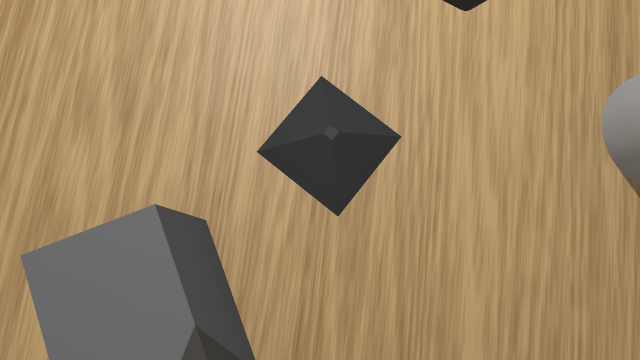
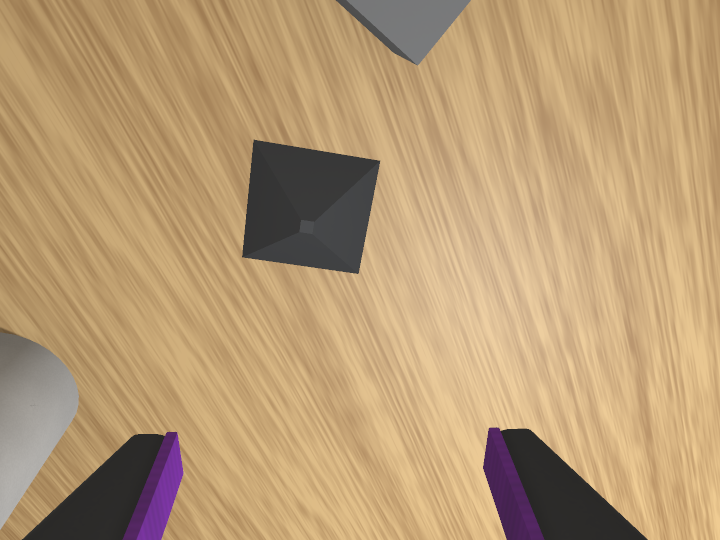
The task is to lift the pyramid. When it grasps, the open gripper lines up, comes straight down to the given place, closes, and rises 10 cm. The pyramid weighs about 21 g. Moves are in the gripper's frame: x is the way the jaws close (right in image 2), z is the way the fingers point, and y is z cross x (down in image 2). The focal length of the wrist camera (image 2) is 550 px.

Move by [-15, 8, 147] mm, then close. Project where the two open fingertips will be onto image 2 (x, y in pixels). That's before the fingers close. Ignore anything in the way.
[236, 221] and [364, 221]

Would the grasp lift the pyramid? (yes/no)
no
